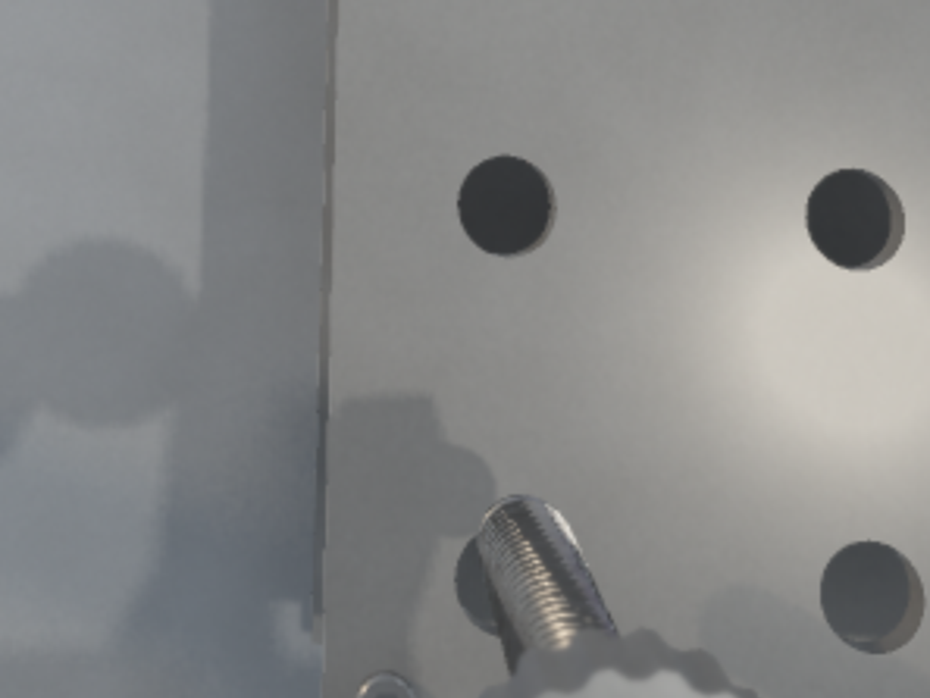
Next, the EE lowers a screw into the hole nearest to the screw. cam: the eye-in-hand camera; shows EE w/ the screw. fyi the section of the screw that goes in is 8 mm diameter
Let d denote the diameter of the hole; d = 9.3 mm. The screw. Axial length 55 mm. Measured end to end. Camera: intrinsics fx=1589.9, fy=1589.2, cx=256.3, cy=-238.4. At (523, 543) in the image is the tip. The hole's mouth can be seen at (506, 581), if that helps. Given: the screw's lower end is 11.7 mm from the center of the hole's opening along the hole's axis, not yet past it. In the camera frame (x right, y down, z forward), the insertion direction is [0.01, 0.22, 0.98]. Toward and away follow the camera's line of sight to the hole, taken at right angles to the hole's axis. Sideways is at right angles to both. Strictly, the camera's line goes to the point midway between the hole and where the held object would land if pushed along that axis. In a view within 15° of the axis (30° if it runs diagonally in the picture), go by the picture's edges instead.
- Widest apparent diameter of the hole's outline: 113 px
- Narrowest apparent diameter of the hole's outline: 103 px
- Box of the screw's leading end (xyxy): [477, 494, 570, 592]
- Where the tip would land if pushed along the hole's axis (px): (503, 509)
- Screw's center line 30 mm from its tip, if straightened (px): (594, 664)

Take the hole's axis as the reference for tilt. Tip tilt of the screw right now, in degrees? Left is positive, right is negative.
-3°

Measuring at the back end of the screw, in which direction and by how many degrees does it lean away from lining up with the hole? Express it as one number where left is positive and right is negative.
+3°

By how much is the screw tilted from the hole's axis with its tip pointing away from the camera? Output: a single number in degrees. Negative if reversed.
-1

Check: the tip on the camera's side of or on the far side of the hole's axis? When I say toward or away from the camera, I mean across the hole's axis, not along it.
Camera's side

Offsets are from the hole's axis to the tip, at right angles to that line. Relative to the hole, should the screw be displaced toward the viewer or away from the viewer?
Away from the viewer
